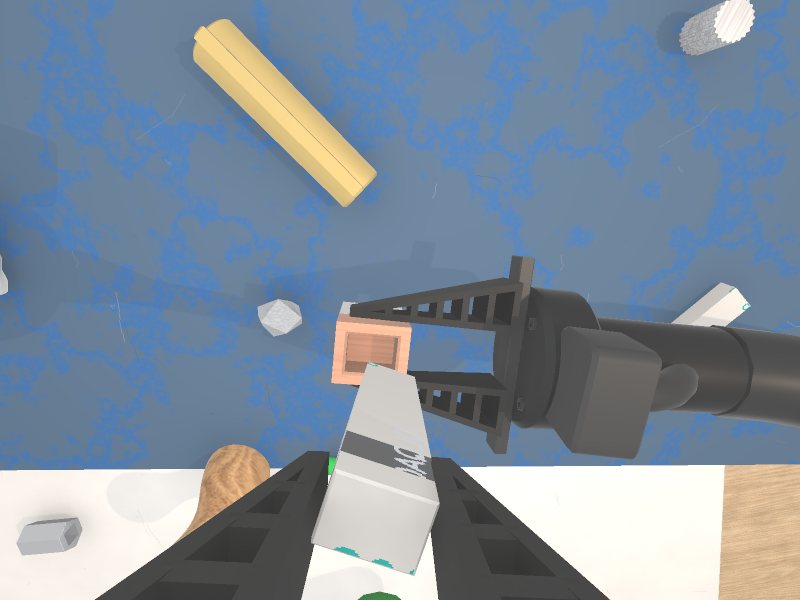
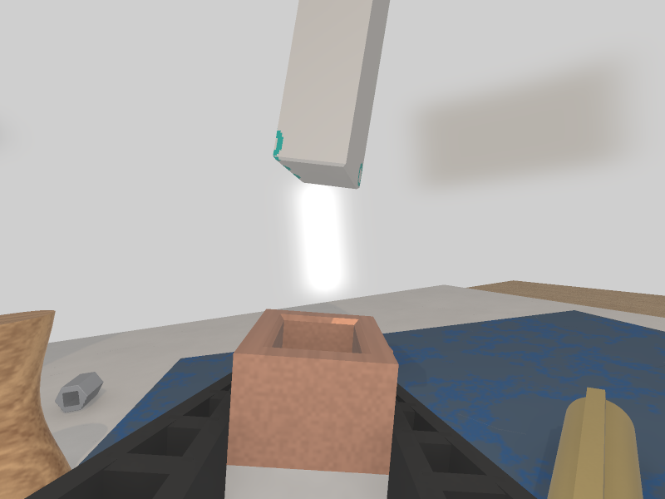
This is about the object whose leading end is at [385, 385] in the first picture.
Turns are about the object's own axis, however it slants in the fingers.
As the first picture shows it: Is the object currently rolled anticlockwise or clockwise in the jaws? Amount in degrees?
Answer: Clockwise, 15°
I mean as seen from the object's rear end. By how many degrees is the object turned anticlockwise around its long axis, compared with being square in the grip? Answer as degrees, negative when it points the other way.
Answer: -15
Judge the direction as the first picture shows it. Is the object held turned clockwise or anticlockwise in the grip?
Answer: Clockwise
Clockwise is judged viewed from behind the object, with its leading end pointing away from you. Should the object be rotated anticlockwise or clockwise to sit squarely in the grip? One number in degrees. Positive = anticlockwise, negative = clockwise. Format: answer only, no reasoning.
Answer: 15
